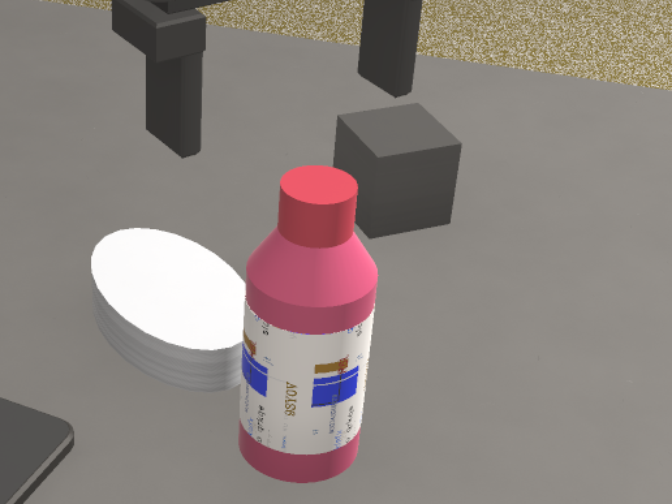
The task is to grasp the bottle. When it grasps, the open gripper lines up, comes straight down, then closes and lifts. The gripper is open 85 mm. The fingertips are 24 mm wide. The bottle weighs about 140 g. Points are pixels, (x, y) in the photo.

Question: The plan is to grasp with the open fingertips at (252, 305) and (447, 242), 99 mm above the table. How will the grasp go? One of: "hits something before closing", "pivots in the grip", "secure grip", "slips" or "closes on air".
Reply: slips
